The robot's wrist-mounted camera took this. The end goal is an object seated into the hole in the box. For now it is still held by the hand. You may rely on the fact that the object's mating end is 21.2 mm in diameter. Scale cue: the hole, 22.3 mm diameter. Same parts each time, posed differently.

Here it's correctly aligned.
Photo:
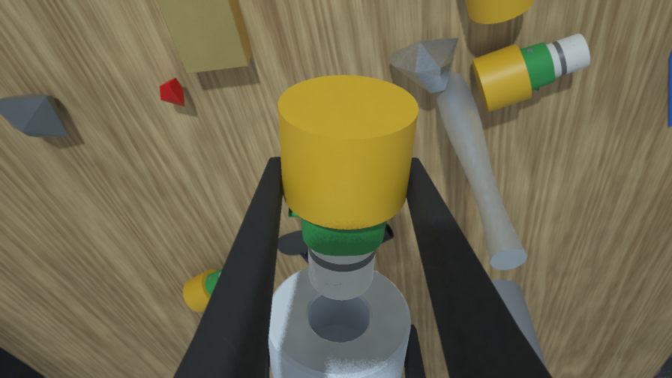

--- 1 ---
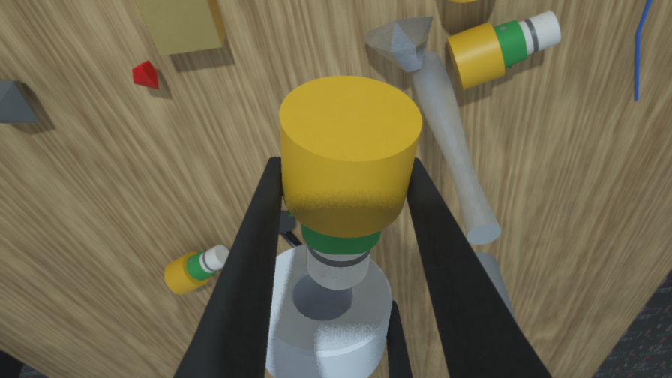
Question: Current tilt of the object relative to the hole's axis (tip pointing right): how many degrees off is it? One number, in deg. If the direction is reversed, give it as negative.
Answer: -1
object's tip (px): (337, 264)
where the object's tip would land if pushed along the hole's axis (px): (335, 296)

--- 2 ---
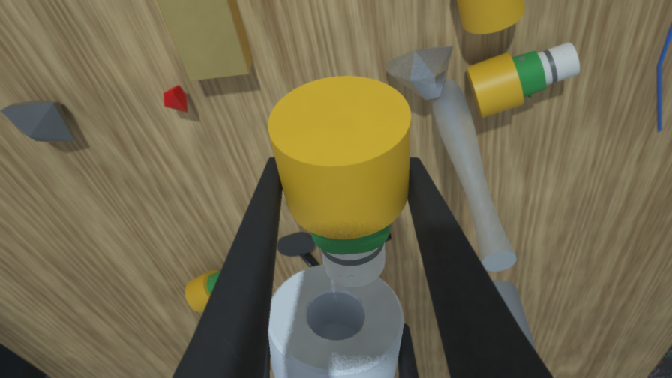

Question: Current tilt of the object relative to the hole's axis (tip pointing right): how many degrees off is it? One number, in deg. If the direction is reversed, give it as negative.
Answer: 6
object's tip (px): (354, 261)
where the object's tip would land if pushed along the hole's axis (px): (350, 312)

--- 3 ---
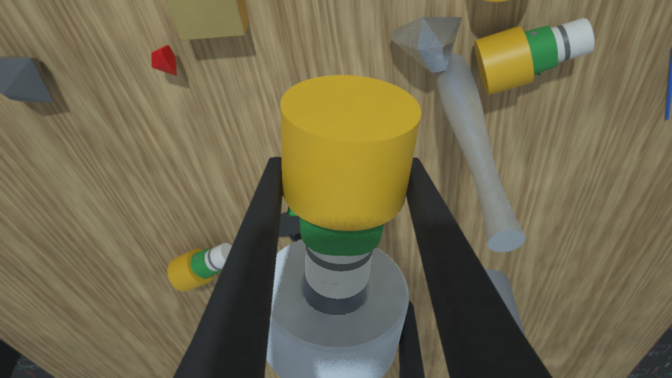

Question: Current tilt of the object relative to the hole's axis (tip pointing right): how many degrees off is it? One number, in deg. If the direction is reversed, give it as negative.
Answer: 1
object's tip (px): (337, 274)
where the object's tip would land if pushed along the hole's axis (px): (335, 287)

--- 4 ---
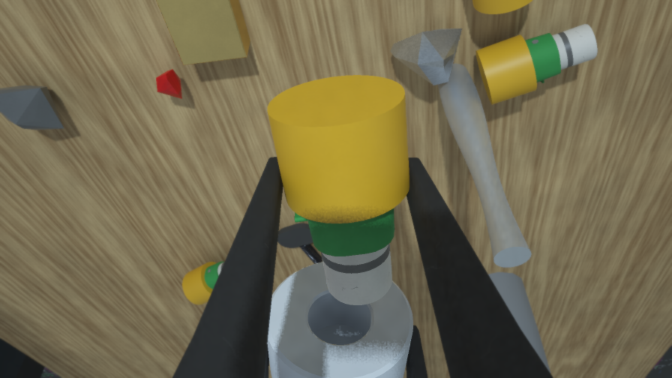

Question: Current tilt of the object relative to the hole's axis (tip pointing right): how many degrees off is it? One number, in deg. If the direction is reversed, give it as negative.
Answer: 9
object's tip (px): (359, 282)
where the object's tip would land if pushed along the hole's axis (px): (356, 316)

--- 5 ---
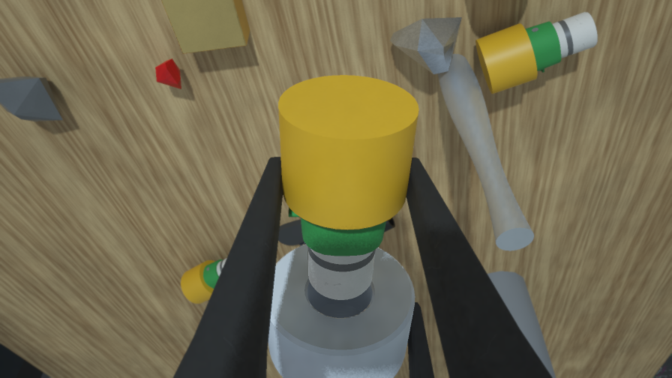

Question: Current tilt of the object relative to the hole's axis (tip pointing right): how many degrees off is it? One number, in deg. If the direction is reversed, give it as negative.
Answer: 0
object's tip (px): (340, 276)
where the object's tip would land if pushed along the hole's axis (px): (339, 289)

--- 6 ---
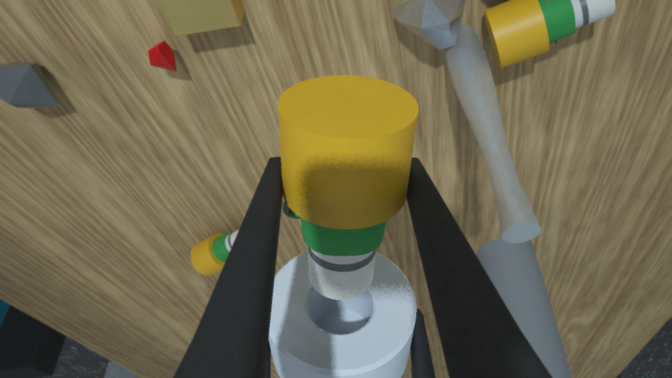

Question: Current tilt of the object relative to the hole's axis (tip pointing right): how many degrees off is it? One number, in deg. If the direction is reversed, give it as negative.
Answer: -2
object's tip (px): (340, 276)
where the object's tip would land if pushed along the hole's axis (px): (340, 291)

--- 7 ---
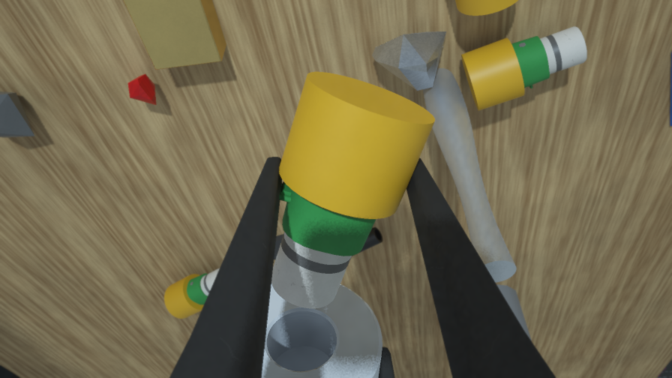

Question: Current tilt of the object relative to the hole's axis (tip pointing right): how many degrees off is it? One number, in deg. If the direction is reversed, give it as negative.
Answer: -18
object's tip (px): (302, 286)
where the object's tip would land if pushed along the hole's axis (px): (303, 316)
